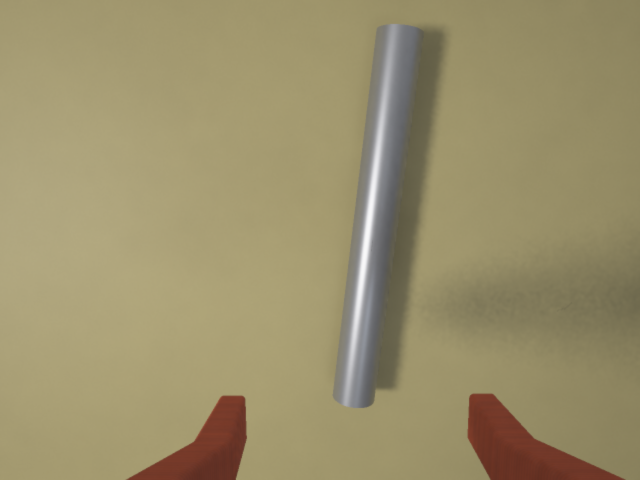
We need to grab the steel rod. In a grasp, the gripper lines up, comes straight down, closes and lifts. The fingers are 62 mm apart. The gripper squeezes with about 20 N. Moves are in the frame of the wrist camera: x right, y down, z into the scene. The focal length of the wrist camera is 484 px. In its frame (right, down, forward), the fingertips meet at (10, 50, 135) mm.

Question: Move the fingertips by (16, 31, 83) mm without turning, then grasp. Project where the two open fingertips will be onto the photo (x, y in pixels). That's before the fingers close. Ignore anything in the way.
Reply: (309, 420) and (446, 419)

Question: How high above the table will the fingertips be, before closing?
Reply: 11 mm

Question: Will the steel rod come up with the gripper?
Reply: No
